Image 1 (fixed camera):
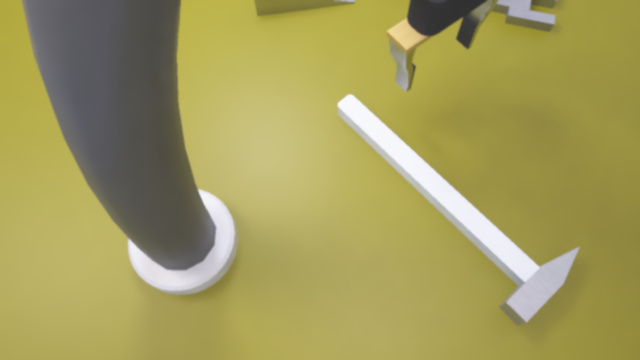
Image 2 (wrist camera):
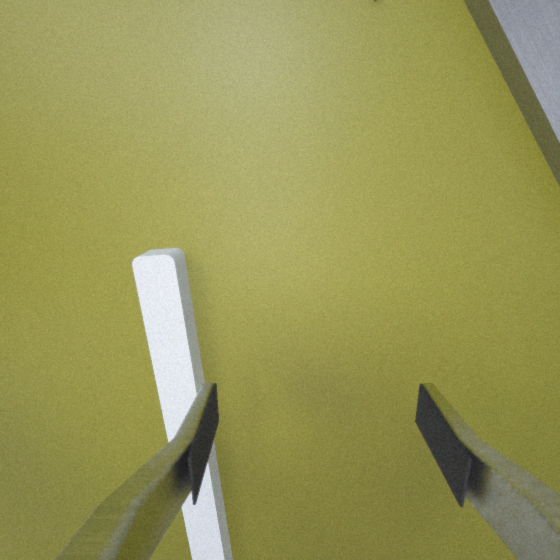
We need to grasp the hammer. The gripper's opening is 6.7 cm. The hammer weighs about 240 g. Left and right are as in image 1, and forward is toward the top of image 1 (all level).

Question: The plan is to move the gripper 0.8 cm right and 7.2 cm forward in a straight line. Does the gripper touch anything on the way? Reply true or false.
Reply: false
